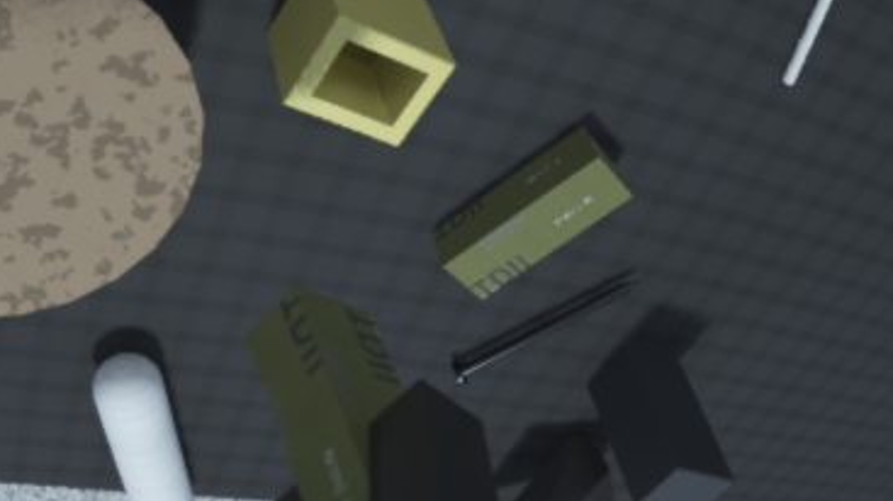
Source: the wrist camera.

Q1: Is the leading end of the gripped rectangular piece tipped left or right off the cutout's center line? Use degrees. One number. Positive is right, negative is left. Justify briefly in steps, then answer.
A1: Leading end at (308, 323)
20 mm back along its center line: (351, 434)
If it were straight, that would be at (330, 429)
The difference has a component of 17.6 px right
At about 7.42 px/mm, that's 17.6 / 7.42 = 2.4 mm
Its rear end leans asin(2.4 / 20) = 7° that way, so its leading end points left
=> -7
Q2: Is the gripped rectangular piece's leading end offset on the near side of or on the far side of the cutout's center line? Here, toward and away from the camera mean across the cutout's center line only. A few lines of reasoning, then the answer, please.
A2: Leading end at (308, 323), cutout at (370, 84)
Gap along the axis ≈ 45.0 mm
Pushed straight in, it lands at (271, 143)
Its miss has a component of 30.9 px to the far side
Scale that way ≈ 4.65 px/mm
Offset = 30.9 / 4.65 = 6.6 mm
=> Far side
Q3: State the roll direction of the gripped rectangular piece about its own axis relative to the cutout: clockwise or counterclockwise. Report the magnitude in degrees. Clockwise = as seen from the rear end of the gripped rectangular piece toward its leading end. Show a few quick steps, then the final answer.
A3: Across its leading end, its midline runs from (285, 346) to (332, 299)
Matched to the cutout, that would run from (290, 348) to (327, 298)
So it's rolled about 11° clockwise
=> Clockwise, 11°
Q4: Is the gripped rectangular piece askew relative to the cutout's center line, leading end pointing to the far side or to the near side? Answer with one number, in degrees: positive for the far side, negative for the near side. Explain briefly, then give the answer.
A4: If it were straight, the gripped rectangular piece would be seen about 46° from end-on
It's seen about 53° from end-on
Its rear end leans 53 - 46 = 7° to the far side, so its leading end points to the near side
=> -7
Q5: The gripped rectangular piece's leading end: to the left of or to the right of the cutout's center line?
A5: Left
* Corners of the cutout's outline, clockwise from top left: (347, 39), (429, 74), (392, 127), (310, 96)
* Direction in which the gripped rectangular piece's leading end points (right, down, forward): [-0.32, -0.82, 0.47]
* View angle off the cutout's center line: 35°
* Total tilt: 10°
